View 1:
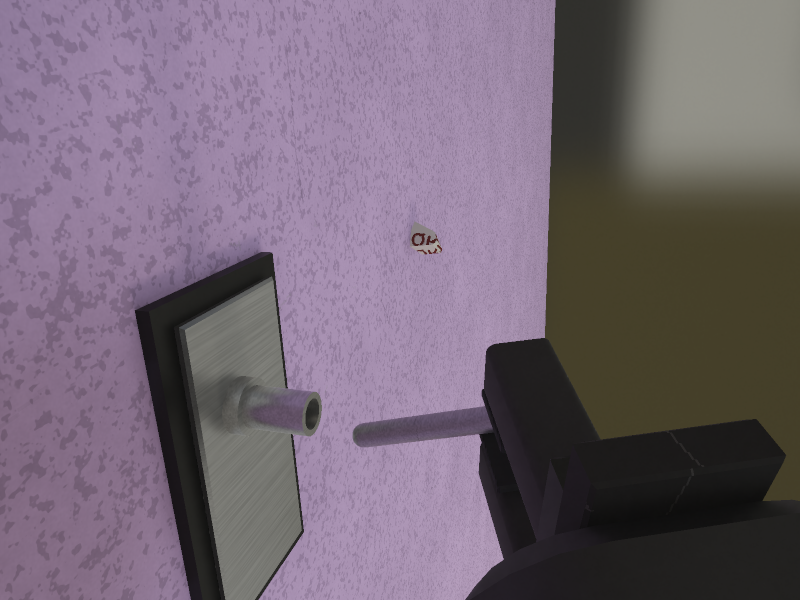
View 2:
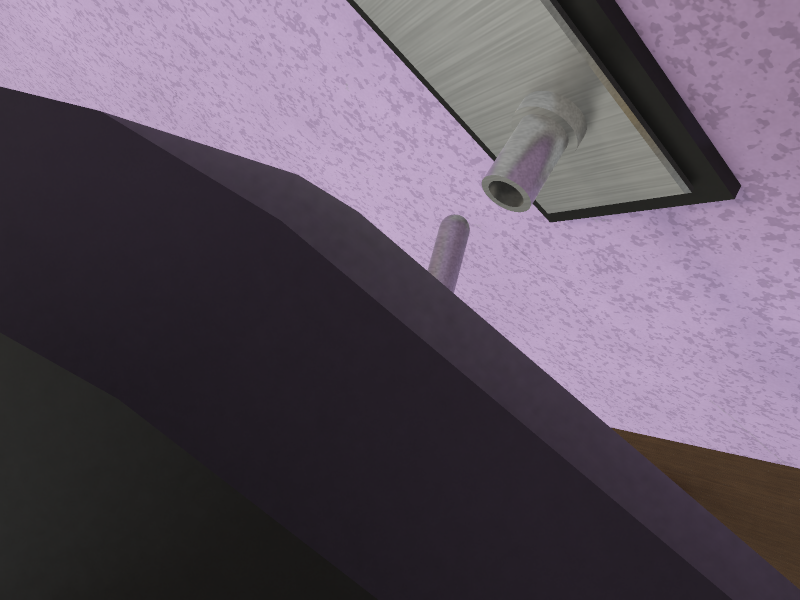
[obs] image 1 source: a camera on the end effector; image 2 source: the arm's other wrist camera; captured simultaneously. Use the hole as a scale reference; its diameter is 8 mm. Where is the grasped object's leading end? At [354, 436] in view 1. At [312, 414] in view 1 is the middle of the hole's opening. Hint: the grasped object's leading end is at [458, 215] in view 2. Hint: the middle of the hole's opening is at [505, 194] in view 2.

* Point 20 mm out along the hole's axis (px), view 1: [386, 423]
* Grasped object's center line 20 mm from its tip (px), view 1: [424, 427]
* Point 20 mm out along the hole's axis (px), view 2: [457, 271]
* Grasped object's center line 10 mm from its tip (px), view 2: [445, 263]
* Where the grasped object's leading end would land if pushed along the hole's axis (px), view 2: [484, 176]
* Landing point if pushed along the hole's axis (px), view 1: [316, 431]

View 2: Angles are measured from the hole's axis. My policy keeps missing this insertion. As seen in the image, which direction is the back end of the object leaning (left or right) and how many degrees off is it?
Right, 17 degrees

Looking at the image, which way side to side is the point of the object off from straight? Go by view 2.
Left

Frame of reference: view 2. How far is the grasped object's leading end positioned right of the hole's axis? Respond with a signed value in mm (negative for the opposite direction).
-6

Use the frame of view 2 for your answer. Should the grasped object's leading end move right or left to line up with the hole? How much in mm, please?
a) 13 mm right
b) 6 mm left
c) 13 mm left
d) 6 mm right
d

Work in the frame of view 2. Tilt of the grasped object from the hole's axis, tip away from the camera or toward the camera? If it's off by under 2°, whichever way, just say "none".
Toward

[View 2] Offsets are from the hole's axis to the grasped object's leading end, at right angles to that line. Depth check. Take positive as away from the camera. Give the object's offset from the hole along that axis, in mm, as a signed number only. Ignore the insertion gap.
-1

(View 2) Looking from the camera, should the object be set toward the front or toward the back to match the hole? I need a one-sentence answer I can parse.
It should be set toward the back.
